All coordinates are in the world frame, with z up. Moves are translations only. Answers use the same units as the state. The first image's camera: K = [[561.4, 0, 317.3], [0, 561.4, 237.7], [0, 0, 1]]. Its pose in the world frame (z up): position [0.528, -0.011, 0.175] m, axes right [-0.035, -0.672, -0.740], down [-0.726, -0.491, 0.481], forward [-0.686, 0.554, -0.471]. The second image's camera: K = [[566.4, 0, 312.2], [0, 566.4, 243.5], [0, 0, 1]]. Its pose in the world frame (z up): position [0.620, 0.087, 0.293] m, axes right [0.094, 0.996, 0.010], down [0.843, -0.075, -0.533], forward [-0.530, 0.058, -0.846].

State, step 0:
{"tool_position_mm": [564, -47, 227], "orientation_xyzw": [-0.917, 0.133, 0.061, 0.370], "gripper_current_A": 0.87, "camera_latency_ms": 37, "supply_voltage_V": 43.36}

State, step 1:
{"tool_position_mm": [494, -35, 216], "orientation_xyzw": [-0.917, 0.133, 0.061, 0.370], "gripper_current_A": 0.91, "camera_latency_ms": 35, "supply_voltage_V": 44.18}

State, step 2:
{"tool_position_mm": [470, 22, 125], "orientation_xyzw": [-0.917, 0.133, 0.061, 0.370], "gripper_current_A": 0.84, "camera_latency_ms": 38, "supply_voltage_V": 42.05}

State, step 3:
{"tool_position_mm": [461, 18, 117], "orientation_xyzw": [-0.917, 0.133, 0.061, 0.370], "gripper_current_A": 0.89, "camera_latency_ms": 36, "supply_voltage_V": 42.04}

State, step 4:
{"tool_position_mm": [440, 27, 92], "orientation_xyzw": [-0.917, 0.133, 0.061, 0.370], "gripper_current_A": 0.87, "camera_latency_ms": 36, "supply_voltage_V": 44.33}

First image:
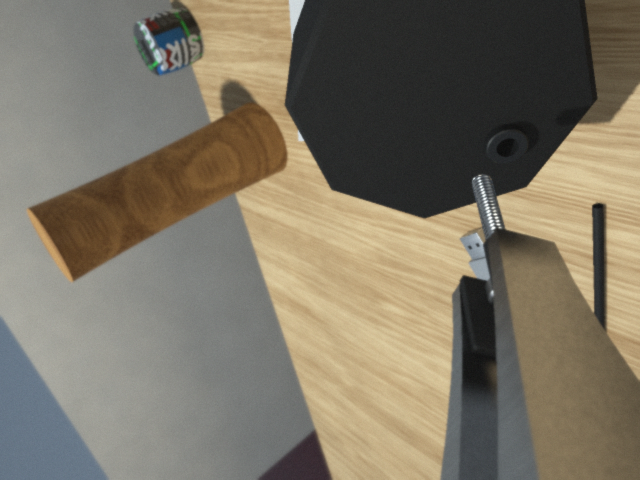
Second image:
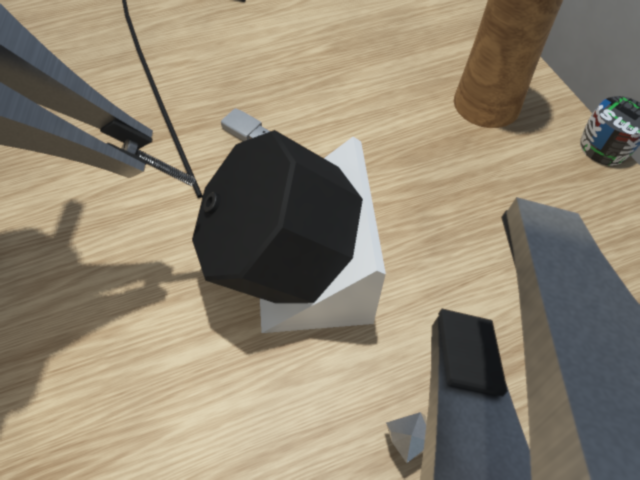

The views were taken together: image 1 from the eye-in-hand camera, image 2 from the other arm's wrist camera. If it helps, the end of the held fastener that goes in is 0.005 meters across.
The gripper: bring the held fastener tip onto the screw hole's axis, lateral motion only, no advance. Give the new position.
[438, 20, 84]
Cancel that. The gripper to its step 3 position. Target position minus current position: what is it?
[21, -9, 25]
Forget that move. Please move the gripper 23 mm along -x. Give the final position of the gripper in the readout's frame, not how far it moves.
[417, 27, 92]
